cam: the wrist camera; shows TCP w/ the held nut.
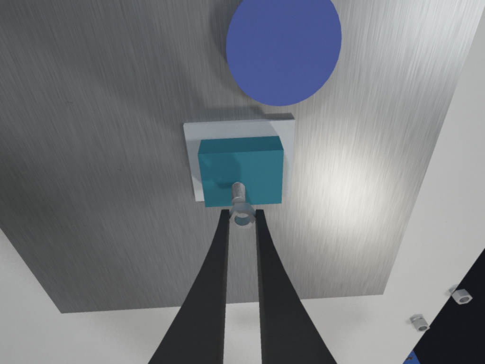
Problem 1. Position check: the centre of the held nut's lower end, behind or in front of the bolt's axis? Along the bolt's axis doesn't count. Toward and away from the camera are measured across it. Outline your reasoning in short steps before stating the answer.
Leading end at [242, 211], bolt at [238, 202]
Gap along the axis ≈ 0.3 mm
Pushed straight on, it lands at [242, 211]
Its miss has a component of 8.5 px away from the viewer
Scale that way ≈ 1.42 px/mm
Offset = 8.5 / 1.42 = 6.0 mm
Answer: Behind

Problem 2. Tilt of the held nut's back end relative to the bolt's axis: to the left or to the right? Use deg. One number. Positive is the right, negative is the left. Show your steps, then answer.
Leading end at [242, 211]
10 mm back along its center line: [242, 223]
If it were straight, that would be at [242, 223]
The difference has a component of 0.5 px to the left
At about 1.88 px/mm, that's 0.5 / 1.88 = 0.3 mm
Its back end leans asin(0.3 / 10) = 2° that way, so its leading end points to the right
Answer: -2

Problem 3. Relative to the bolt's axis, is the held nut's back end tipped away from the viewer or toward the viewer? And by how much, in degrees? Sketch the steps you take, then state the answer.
Leading end at [242, 211]
10 mm back along its center line: [242, 223]
If it were straight, that would be at [242, 223]
The difference has a component of 0.0 px toward the viewer
At about 1.43 px/mm, that's 0.0 / 1.43 = 0.0 mm
Its back end leans asin(0.0 / 10) = 0° that way
Answer: 0°
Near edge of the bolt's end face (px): [238, 197]
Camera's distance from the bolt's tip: 15.3 cm
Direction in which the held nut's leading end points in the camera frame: [0.00, -0.54, 0.84]
